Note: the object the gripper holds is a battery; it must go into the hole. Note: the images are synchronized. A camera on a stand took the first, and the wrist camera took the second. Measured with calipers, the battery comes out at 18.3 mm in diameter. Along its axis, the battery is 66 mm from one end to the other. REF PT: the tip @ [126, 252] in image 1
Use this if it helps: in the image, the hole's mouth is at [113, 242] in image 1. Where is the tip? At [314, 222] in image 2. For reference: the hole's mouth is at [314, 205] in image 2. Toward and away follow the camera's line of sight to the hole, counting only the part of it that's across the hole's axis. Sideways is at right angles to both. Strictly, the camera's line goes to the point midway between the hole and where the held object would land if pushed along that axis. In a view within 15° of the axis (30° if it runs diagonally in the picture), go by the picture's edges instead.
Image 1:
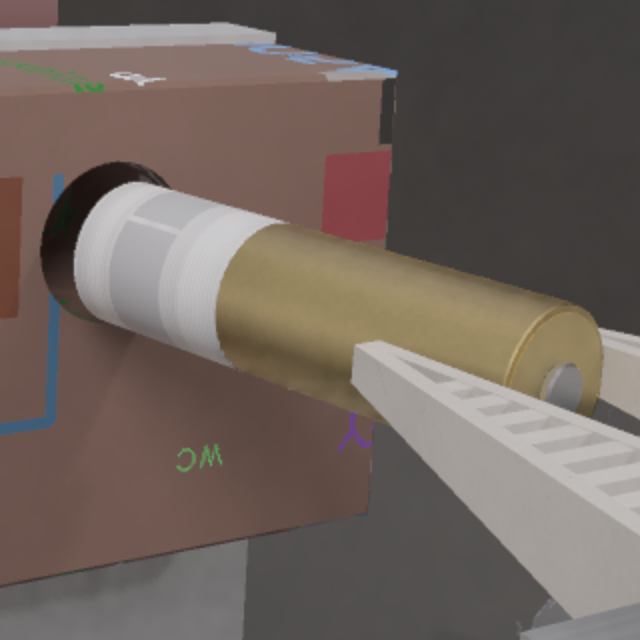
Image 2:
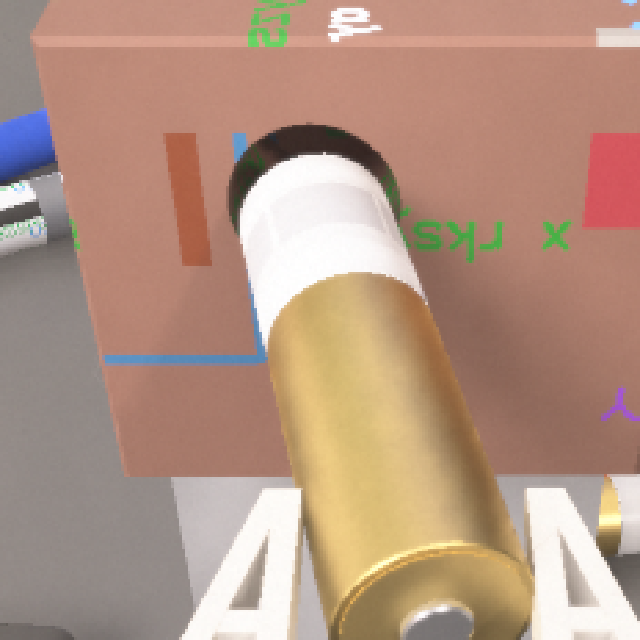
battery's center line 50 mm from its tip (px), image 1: [438, 353]
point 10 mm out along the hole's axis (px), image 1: [153, 260]
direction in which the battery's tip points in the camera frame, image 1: [-0.68, -0.17, 0.71]
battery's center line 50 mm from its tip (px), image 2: [399, 502]
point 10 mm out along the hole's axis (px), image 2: [309, 249]
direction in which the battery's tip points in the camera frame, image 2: [-0.22, -0.68, 0.70]
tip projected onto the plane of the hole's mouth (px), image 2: [316, 209]
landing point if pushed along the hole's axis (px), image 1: [114, 246]

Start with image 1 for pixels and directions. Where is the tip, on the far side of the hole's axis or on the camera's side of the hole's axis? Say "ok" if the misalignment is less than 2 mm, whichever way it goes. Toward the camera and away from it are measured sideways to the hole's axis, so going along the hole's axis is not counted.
ok

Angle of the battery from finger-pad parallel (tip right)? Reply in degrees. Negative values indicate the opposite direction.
-12.1

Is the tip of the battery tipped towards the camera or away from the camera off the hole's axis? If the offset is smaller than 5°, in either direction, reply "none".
towards

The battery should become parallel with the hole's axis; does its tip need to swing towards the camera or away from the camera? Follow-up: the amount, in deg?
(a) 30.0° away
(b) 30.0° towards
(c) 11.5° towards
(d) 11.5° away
d

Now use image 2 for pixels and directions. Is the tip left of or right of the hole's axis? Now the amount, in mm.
right, 0.3 mm

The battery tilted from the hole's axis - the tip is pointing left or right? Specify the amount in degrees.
left, 12.1°

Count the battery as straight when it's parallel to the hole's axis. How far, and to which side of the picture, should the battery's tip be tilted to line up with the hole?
12.1° to the right
